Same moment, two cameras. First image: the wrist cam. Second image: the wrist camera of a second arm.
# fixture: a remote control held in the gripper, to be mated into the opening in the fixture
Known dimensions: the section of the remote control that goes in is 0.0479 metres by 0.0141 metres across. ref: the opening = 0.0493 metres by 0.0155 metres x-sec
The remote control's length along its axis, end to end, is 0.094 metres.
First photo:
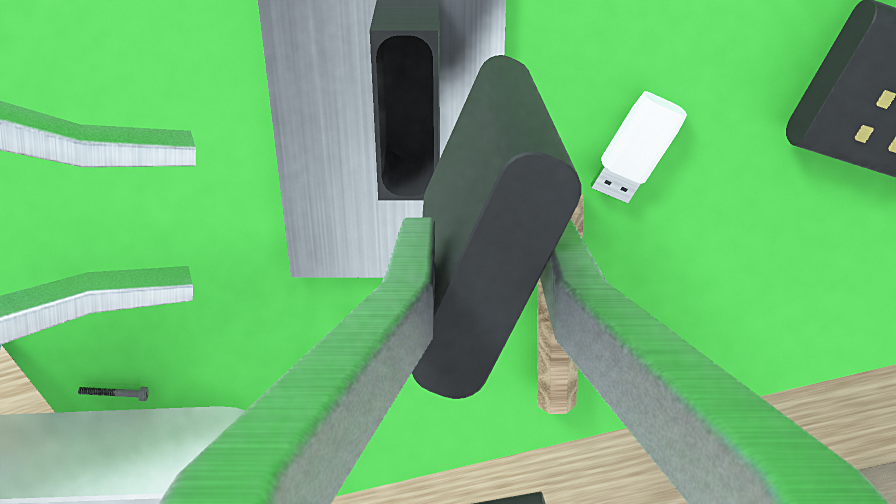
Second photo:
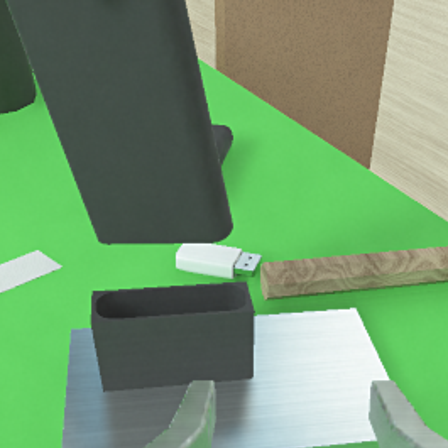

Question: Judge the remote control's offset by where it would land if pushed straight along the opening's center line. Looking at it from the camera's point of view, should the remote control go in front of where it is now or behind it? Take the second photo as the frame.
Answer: front

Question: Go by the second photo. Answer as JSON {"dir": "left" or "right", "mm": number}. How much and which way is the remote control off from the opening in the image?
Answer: {"dir": "left", "mm": 0.8}

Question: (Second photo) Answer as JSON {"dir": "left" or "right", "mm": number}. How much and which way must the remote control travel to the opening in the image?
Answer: {"dir": "right", "mm": 0.8}

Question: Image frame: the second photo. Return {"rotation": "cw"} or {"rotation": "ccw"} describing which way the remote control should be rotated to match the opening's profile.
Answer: {"rotation": "ccw"}

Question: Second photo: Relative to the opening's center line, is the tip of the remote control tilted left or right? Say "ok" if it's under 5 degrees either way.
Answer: right

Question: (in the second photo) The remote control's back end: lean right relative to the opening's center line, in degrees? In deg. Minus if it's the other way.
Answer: -11

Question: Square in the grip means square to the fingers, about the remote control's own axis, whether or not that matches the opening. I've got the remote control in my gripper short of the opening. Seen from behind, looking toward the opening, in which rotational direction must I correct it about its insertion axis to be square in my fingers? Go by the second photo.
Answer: Counter-clockwise

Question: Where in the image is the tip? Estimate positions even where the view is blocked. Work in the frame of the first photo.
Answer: (476, 141)

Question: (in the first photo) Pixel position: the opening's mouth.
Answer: (406, 120)

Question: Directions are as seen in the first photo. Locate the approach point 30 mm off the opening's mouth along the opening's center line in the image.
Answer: (401, 169)

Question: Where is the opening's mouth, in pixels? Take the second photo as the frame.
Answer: (172, 301)

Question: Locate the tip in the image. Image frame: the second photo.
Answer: (164, 233)

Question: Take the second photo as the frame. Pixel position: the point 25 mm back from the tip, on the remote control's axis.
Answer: (143, 161)

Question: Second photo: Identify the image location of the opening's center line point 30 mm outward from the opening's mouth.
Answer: (165, 216)

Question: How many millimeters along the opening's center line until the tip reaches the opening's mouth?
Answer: 14.2 mm

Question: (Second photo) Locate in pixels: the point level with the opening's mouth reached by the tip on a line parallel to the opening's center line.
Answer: (167, 270)

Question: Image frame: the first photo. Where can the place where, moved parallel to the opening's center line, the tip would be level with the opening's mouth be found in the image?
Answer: (474, 119)
